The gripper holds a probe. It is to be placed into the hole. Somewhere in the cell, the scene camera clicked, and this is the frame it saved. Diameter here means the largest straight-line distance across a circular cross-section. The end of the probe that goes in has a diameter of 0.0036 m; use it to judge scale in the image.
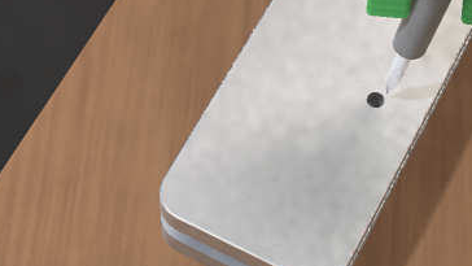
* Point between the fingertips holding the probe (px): [436, 4]

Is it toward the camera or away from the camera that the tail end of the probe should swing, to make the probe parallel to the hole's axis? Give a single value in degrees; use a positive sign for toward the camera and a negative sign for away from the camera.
1

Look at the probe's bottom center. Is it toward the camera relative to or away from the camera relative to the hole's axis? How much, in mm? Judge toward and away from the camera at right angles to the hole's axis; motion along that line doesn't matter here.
Away, 2 mm

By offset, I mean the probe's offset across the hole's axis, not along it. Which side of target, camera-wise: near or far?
Far.
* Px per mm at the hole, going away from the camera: 3.4
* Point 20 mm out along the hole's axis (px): [387, 57]
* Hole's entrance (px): [375, 99]
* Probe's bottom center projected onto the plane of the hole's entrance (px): [385, 97]

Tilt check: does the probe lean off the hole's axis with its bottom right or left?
Left

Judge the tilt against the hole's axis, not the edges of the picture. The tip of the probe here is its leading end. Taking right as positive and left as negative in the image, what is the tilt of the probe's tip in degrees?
-5°
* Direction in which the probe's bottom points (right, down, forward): [-0.09, 0.38, 0.92]
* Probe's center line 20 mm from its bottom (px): [407, 49]
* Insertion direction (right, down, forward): [-0.01, 0.38, 0.92]
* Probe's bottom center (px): [387, 92]
